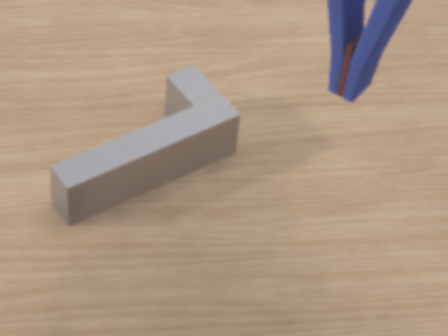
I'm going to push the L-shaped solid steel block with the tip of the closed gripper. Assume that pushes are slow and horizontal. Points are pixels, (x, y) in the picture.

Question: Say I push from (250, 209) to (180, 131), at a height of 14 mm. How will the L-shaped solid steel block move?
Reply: It slides, and turns counterclockwise by about 25° (seen from above).
